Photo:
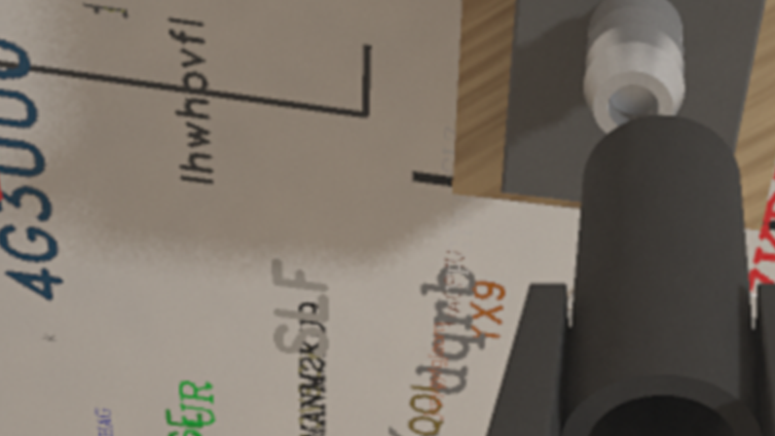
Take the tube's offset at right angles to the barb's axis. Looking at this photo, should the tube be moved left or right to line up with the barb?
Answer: It should be moved left.
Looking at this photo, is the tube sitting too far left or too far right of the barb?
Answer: It's sitting too far right.
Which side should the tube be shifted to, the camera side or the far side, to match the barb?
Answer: The far side, 3.1 mm.
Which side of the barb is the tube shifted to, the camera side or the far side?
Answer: The camera side, 3.1 mm.
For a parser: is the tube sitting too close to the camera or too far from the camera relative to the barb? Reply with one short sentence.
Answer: It is too close to the camera.
